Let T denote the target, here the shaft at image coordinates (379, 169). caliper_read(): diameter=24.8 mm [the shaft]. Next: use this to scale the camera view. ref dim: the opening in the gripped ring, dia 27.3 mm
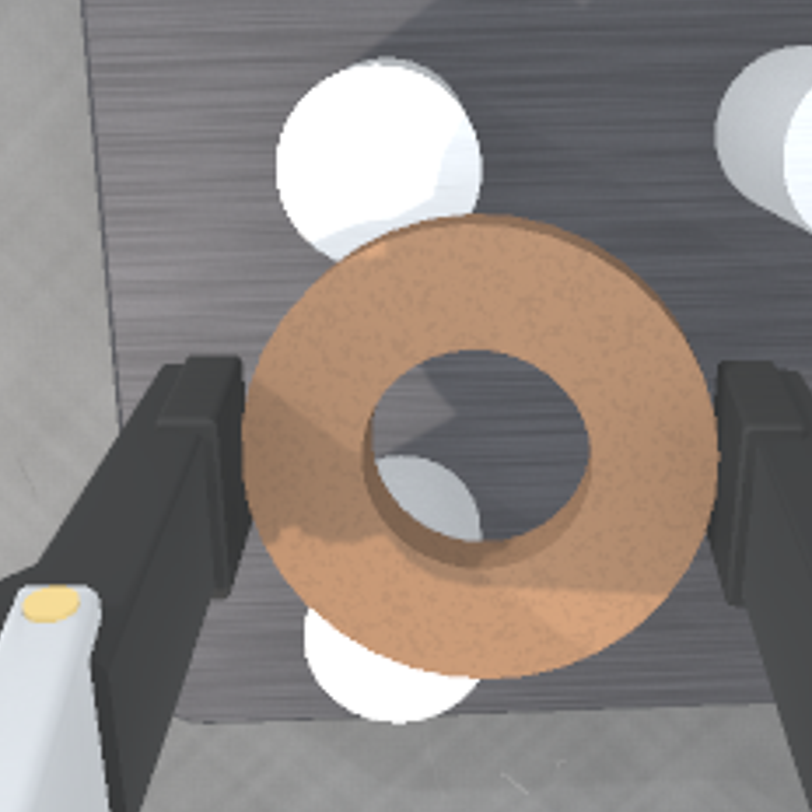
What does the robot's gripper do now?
Tilt the gripped ring's tail end 6 degrees right, pivoting on its leading end. Shift the gripped ring 12.3 mm left and 33.0 mm up in the image. Then guide it straight on.
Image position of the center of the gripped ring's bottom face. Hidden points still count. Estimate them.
(480, 439)
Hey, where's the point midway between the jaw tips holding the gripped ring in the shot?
(478, 442)
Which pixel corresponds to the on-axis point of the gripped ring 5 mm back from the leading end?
(478, 451)
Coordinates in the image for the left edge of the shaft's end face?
(276, 170)
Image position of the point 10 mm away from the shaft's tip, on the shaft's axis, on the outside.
(376, 179)
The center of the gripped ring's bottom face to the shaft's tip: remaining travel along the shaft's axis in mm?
Unclear when looking along the axis: roughly 0 to 16 mm. A look from the side would help.
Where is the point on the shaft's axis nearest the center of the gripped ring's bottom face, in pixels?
(378, 173)
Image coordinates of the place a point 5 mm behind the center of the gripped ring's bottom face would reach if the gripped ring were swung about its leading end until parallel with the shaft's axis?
(482, 451)
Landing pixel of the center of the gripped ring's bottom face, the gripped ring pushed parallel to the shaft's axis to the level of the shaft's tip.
(479, 429)
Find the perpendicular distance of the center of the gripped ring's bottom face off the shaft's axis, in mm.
35.2
